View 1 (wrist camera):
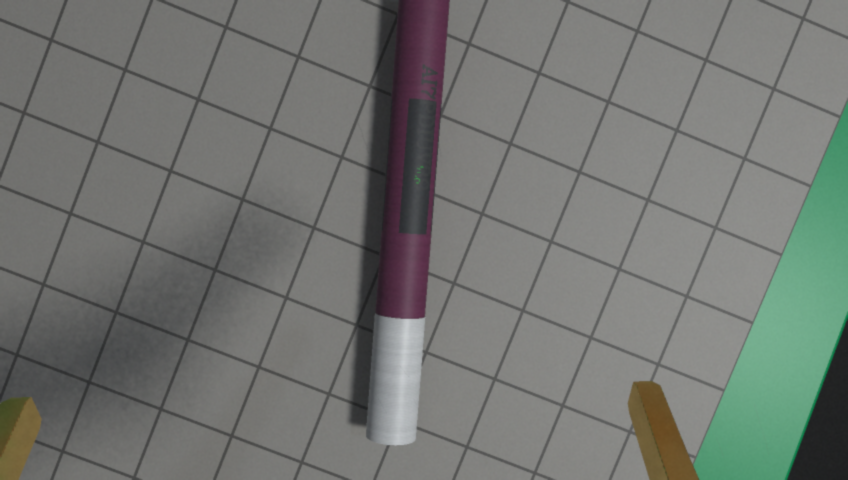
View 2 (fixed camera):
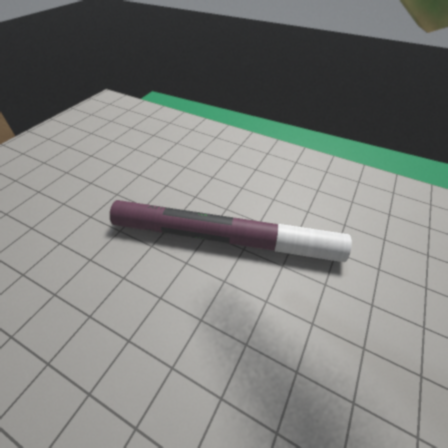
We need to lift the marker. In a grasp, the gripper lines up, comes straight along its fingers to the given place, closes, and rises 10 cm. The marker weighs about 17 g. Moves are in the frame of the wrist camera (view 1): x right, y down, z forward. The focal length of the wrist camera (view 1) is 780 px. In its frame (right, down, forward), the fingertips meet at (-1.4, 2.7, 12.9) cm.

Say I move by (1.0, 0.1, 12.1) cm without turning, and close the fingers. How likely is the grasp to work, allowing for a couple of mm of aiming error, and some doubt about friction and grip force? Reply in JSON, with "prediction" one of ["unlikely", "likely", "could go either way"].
{"prediction": "likely"}

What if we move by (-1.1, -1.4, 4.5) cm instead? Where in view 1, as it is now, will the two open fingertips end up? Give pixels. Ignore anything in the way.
(90, 302) and (530, 293)

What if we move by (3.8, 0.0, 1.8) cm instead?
(286, 387) and (802, 374)

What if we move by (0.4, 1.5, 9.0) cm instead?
(212, 392) and (561, 383)
